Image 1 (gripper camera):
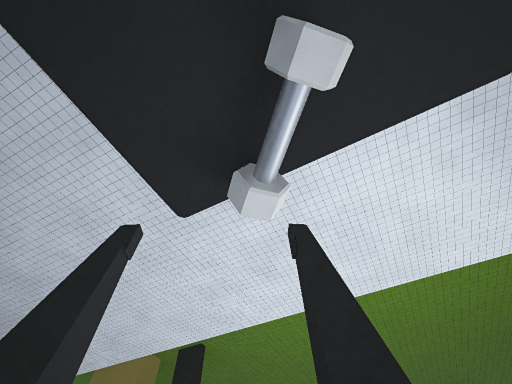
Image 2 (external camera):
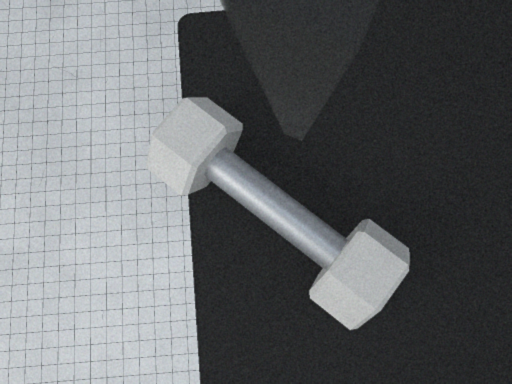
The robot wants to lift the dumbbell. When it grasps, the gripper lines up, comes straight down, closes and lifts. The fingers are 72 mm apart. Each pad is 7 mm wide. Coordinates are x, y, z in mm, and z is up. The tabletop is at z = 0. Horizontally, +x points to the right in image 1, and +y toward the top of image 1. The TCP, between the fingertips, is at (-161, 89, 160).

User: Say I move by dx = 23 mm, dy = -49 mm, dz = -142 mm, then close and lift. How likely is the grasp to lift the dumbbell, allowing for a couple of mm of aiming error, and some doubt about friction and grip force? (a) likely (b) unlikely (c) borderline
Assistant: c
